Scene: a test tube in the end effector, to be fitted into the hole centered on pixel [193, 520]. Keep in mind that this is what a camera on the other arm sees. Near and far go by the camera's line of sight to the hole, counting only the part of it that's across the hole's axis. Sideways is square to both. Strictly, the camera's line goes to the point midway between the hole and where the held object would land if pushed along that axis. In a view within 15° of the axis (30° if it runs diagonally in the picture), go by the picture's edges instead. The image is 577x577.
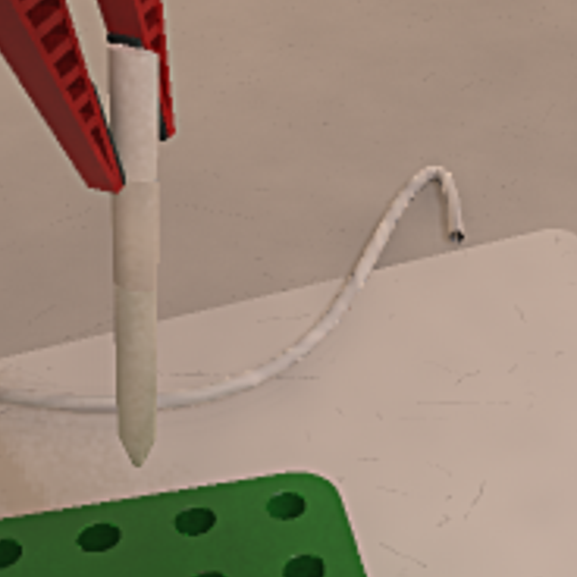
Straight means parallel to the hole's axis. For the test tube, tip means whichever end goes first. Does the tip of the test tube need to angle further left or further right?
Further right

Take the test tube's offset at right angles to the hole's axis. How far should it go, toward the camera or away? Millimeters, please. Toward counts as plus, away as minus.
+7 mm

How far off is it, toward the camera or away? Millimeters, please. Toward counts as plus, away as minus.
-7 mm

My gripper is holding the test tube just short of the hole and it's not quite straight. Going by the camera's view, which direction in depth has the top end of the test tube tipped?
Away from the camera

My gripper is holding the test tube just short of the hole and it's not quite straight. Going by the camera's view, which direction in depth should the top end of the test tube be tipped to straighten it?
Toward the camera

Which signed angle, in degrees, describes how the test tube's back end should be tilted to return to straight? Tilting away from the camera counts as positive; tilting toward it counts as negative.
-10.4°

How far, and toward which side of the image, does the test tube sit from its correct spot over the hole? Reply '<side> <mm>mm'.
left 10mm
